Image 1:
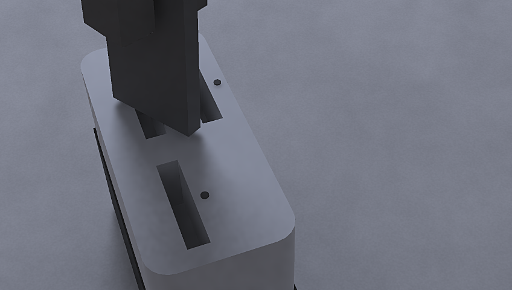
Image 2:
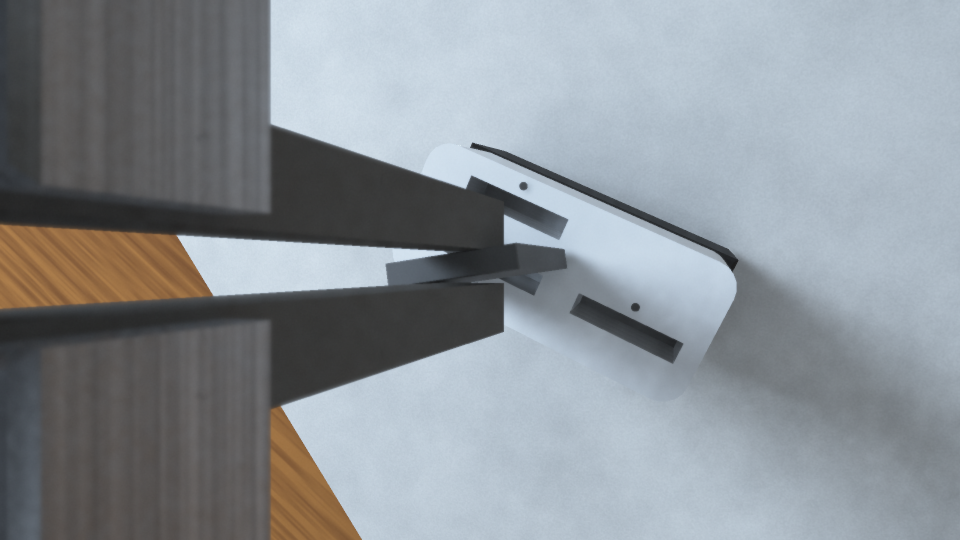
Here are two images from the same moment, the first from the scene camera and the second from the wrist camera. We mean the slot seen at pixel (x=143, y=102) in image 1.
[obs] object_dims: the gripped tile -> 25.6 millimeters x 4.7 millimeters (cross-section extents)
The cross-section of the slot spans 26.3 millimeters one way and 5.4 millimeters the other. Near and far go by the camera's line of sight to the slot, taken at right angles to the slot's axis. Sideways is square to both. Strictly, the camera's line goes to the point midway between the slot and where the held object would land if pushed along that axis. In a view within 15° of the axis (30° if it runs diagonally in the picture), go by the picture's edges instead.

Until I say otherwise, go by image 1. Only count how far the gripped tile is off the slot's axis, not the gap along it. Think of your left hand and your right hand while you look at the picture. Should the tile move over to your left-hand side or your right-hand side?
It should move over to the left-hand side.

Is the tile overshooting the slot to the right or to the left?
right

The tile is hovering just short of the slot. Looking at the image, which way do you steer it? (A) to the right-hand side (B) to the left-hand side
B

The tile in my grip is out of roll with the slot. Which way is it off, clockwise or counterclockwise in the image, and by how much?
Counterclockwise, by 34°.

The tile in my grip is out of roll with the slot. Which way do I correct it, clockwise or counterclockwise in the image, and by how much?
Clockwise, by 34°.

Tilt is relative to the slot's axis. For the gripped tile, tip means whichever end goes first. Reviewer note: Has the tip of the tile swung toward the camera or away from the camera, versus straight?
The tip has swung 5° toward the camera.

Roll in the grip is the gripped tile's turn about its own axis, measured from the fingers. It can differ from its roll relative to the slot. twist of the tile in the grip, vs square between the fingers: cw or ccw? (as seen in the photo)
ccw

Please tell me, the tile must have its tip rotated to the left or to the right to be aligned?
To the right.

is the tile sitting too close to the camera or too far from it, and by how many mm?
too close to the camera, 5.7 mm
